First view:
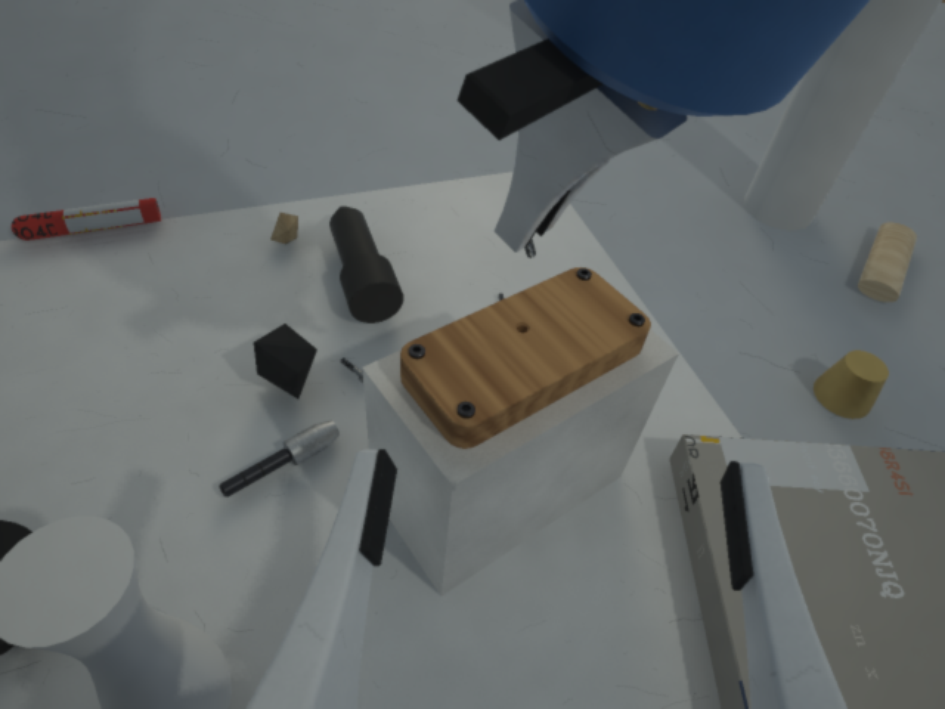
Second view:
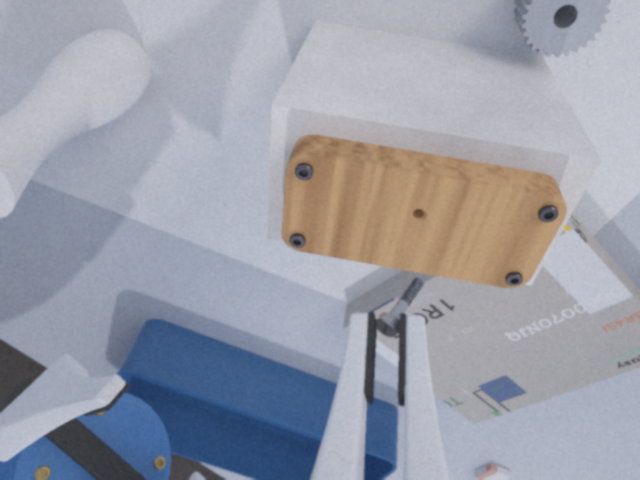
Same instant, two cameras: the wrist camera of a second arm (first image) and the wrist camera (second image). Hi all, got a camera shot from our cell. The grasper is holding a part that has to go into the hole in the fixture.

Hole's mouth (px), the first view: [522, 327]
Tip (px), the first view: [531, 253]
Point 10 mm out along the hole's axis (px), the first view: [526, 305]
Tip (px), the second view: [419, 281]
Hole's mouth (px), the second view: [418, 215]
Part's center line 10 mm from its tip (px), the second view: [399, 308]
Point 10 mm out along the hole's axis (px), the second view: [418, 236]
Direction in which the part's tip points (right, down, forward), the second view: [0.57, -0.59, 0.58]
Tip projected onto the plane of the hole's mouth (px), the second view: [418, 210]
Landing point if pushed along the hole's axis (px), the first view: [518, 324]
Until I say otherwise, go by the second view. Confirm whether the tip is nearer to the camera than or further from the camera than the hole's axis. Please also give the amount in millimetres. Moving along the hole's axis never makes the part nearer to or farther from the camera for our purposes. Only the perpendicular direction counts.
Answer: 1.8 mm nearer
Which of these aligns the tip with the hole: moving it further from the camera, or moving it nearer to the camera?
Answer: Further
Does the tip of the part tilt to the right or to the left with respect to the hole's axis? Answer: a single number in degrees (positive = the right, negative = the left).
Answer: +27.3
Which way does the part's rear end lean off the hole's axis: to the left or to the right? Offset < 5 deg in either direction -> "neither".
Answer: Left
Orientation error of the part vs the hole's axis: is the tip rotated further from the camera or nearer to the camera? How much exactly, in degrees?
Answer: 1.3 deg nearer
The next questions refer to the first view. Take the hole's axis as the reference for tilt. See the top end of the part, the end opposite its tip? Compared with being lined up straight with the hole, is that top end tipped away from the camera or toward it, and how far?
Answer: Toward the camera, 24.6 degrees.
